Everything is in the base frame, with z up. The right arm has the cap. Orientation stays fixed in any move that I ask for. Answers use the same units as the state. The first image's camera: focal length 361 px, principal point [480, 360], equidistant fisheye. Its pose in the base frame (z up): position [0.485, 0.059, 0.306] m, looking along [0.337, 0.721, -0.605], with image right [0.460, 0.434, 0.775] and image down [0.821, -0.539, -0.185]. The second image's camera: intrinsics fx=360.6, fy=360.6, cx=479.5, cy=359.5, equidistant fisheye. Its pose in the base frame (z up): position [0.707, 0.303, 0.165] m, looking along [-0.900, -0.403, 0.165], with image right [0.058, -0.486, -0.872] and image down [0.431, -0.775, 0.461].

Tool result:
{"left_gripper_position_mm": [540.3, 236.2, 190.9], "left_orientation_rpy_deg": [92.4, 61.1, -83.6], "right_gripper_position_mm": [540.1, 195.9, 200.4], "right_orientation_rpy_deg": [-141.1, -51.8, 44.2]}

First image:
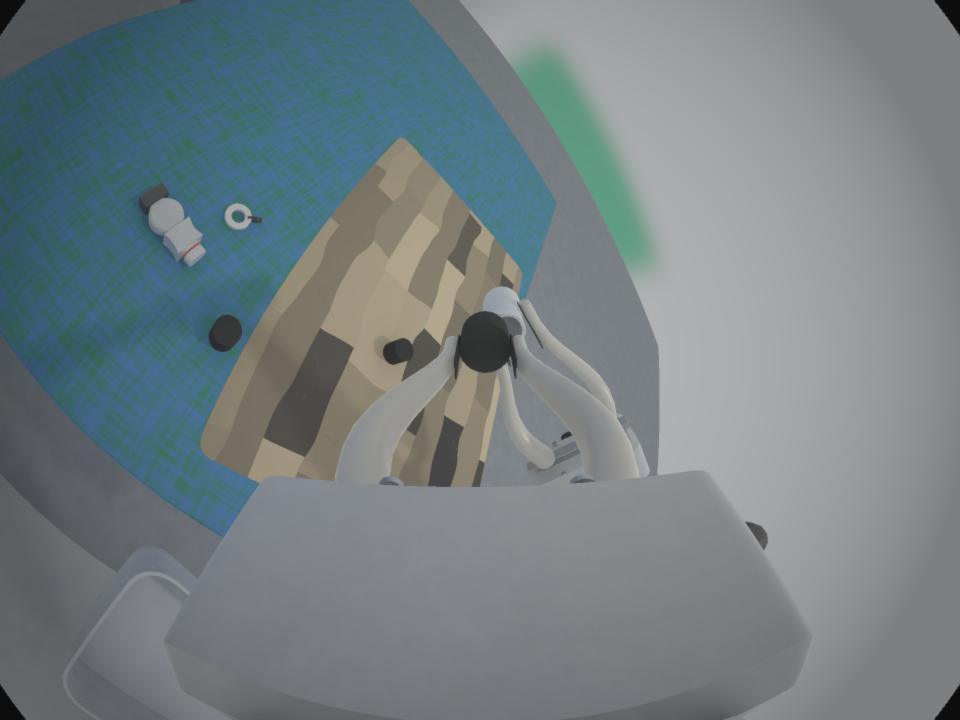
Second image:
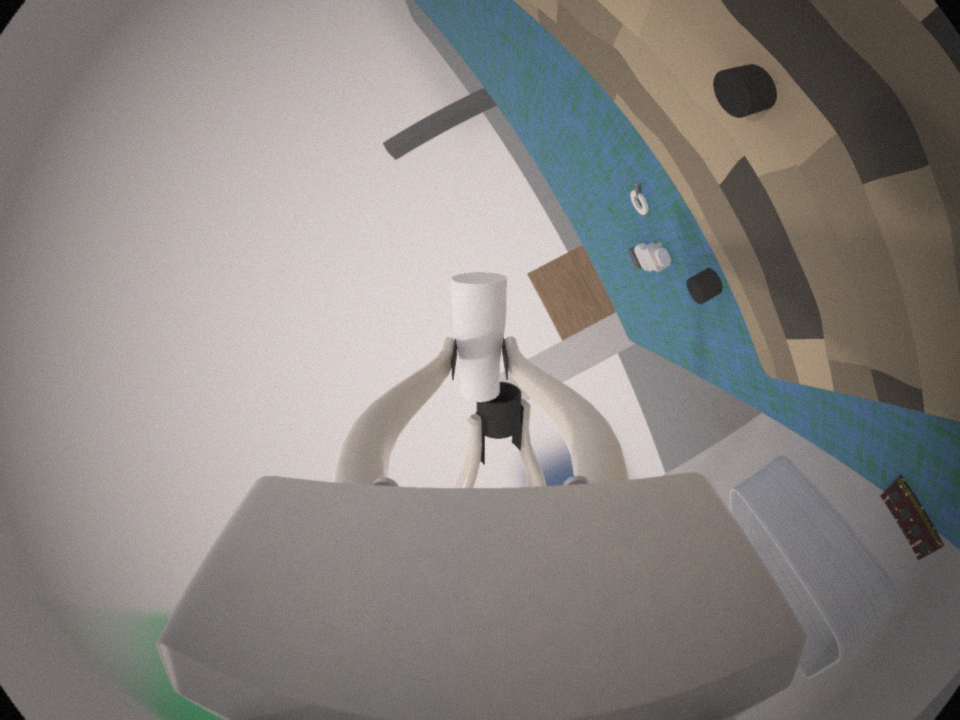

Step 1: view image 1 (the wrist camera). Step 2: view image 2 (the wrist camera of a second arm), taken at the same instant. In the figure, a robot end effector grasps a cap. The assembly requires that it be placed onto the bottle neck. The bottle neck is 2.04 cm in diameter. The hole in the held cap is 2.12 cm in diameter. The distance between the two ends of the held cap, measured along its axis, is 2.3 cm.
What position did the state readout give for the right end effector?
[540.1, 195.9, 200.4]
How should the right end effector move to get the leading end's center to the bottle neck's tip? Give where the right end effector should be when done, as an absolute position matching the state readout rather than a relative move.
[545.3, 204.3, 207.9]
